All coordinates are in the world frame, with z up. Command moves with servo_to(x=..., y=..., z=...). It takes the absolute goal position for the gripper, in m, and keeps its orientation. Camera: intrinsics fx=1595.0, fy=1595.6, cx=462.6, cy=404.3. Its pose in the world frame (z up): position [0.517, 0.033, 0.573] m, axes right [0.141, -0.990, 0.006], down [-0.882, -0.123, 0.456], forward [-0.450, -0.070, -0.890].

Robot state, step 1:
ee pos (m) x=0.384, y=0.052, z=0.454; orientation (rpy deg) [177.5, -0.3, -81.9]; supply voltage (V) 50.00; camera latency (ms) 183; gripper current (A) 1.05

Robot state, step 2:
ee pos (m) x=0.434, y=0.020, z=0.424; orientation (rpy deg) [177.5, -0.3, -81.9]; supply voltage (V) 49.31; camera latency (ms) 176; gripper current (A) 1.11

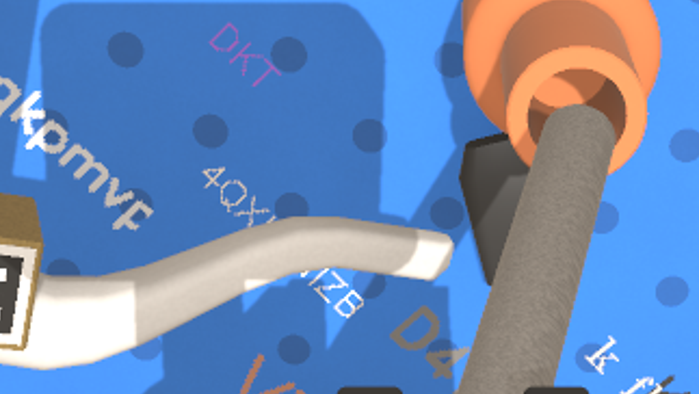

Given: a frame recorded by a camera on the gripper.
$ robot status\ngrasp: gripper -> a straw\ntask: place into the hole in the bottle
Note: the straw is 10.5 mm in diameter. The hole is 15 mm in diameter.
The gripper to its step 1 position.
servo_to(x=0.384, y=0.052, z=0.454)

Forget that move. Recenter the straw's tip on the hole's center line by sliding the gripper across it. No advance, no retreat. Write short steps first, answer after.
Now at x=0.434, y=0.020, z=0.424
Move by x=-0.001, y=-0.001, z=0.000
x: 0.434 - 0.001 = 0.433
y: 0.020 - 0.001 = 0.019
z: 0.424 + 0.000 = 0.424
Answer: servo_to(x=0.433, y=0.019, z=0.424)
